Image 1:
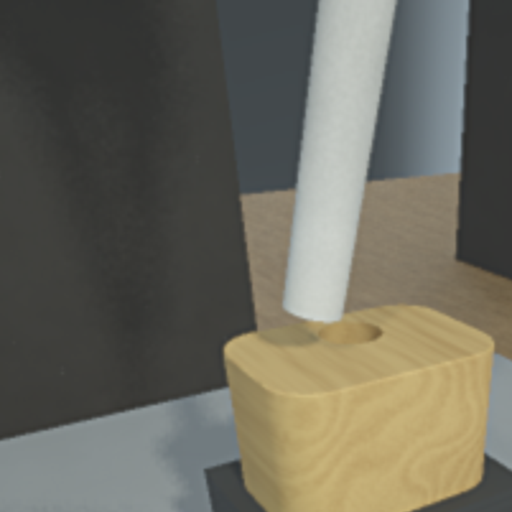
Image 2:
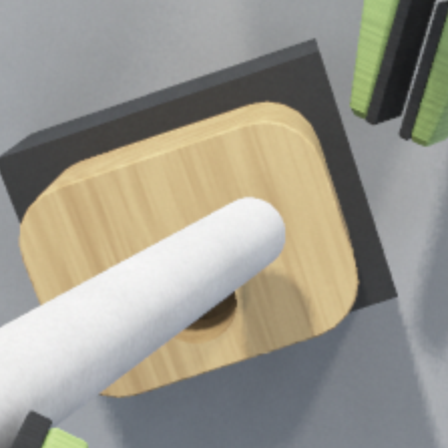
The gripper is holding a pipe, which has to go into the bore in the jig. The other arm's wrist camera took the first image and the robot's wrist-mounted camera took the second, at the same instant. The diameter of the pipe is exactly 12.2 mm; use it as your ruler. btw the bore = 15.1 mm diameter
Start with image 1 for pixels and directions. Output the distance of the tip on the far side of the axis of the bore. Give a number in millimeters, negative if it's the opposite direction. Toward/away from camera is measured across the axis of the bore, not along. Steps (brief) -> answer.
Image 1: tip at (312, 310), bore at (350, 332)
Image 2: tip at (251, 233), bore at (194, 302)
Let g be the gap along the axis, d the offset away from image 1's camera, and s the offset to the right in image 1
s ≈ -8.0 mm
In image 1 it looks 4.4 mm out along the axis: 0.95 g + 0.33 d + 0.01 s = 4.4
In image 2 it looks -13.9 mm out along the axis: 0.23 g + 0.97 d + 0.1 s = -13.9
Solving: g = 10.3 mm, d = -15.9 mm
So: -15.9
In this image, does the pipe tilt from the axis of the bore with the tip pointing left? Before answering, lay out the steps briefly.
Tip at (312, 310)
30 mm back along its center line: (337, 142)
If it were straight, that would be at (299, 138)
The difference has a component of 37.0 px right
At about 5.64 px/mm, that's 37.0 / 5.64 = 6.6 mm
Its back end leans asin(6.6 / 30) = 13° that way, so its tip points left
So: Yes
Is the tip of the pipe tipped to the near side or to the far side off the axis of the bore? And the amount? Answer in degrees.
Near side, 1°
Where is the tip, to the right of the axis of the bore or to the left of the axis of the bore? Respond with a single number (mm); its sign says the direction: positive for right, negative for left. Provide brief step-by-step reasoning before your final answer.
Tip at (312, 310), bore at (350, 332)
Gap along the axis ≈ 10.2 mm
Pushed straight in, it lands at (316, 359)
Its miss has a component of 35.8 px left
Scale that way ≈ 4.48 px/mm
Offset = 35.8 / 4.48 = 8.0 mm
So: -8.0
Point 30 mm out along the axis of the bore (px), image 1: (344, 187)
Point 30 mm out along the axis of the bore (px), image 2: (184, 343)
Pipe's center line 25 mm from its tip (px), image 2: (212, 258)
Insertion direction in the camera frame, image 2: [-0.04, -0.31, 0.95]
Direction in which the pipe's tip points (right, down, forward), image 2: [0.18, -0.28, 0.94]
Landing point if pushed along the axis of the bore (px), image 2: (252, 223)
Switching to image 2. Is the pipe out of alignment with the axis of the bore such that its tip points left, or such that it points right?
Right
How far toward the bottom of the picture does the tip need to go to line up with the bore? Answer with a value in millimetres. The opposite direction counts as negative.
+14.3
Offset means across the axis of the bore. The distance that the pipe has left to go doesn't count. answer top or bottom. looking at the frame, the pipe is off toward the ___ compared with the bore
top
